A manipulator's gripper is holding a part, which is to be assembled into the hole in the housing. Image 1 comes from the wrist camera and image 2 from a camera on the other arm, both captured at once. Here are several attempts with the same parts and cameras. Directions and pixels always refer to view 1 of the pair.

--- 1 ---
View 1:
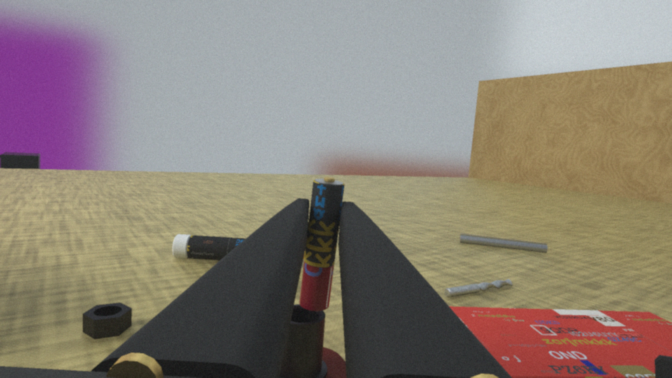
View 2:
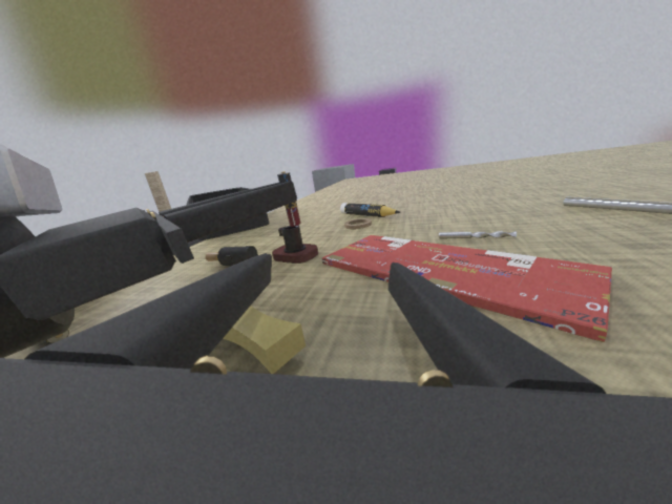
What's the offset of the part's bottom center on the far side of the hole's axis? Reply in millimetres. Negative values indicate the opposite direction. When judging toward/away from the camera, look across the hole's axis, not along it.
3.1
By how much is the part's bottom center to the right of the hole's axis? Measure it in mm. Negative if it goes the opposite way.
4.0
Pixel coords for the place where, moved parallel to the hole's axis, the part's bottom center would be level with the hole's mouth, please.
(313, 310)

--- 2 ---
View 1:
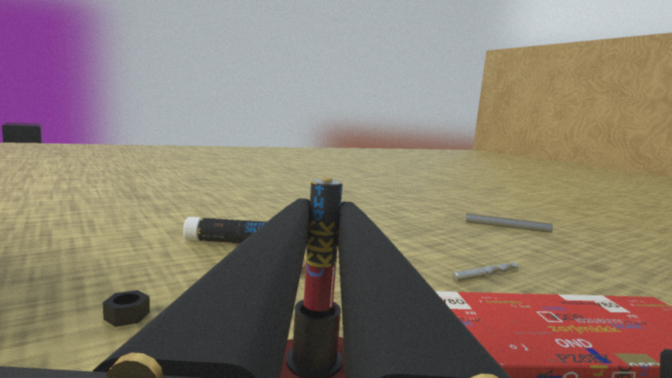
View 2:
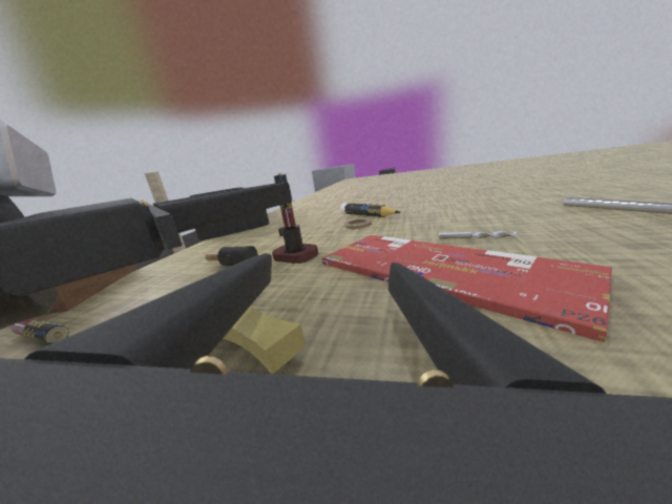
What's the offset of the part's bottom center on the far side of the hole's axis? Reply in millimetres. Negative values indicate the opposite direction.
0.0
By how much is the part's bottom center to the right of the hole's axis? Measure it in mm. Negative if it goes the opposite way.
0.0
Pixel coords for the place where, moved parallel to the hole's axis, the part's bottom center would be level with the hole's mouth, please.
(317, 308)

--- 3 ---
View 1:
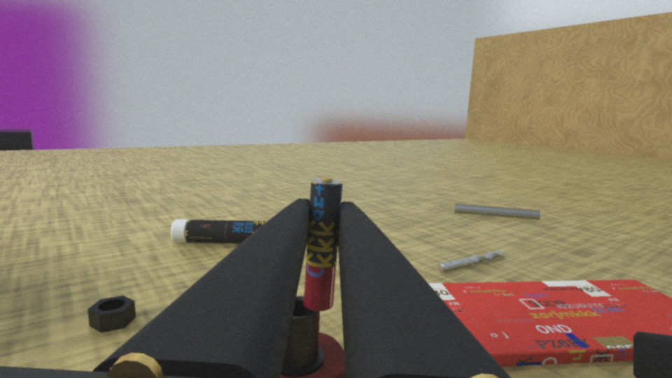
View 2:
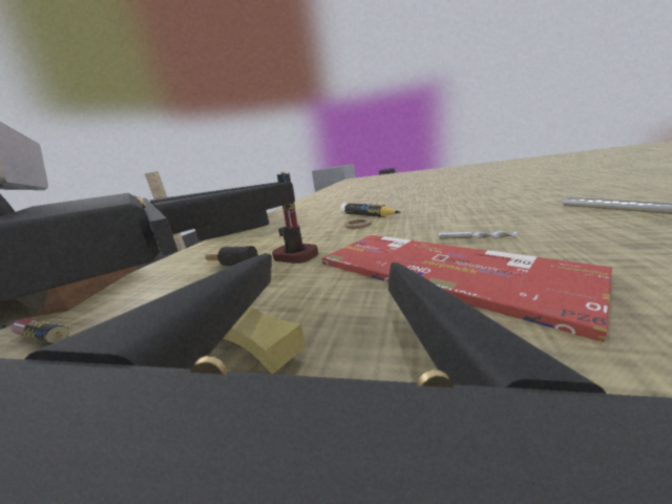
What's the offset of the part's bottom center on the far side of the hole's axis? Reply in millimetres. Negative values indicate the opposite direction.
-2.4
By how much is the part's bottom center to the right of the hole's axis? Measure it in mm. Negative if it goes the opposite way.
7.4
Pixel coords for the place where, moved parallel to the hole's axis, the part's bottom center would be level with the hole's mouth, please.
(318, 310)

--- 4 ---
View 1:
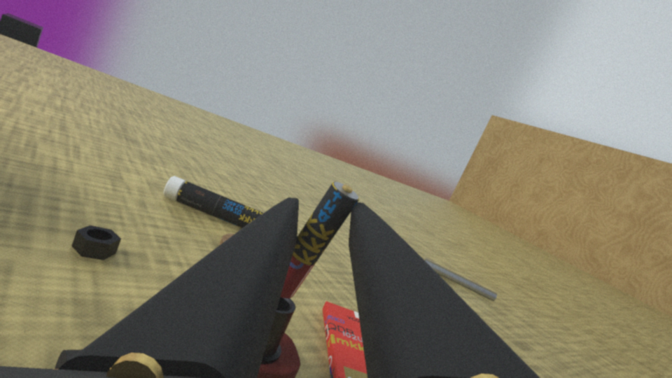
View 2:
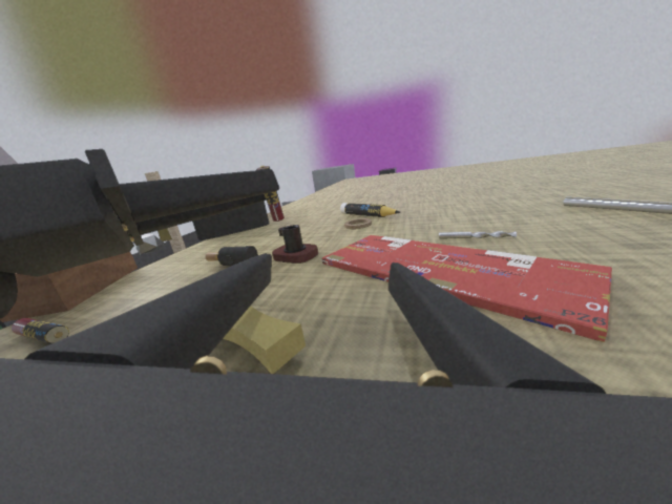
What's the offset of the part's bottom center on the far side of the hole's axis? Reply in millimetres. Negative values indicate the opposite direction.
-9.0
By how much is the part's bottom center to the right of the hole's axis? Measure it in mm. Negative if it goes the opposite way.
-0.3
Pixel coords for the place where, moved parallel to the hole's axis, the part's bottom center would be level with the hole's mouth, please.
(270, 310)
